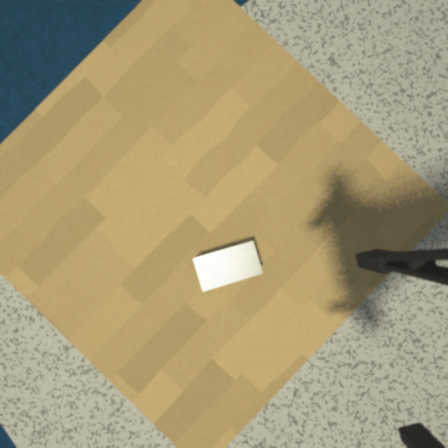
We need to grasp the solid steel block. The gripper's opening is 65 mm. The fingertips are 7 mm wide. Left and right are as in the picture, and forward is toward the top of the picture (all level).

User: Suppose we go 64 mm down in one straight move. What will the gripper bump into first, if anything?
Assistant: Nothing
